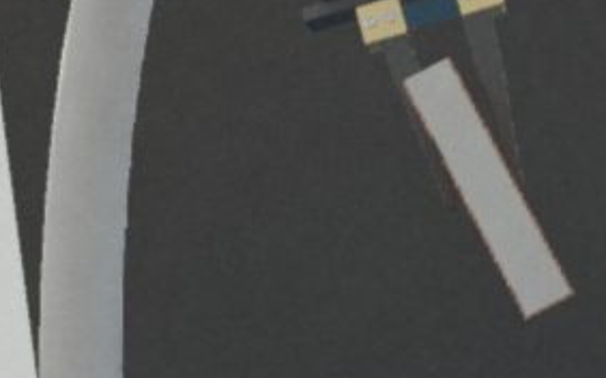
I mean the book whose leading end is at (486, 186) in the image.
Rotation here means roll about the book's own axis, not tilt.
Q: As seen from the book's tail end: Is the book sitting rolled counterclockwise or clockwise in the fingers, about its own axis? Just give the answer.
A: clockwise
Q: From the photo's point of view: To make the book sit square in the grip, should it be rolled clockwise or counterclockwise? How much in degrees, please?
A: clockwise, 11°
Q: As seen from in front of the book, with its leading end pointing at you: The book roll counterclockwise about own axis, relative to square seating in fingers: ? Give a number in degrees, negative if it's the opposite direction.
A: +11
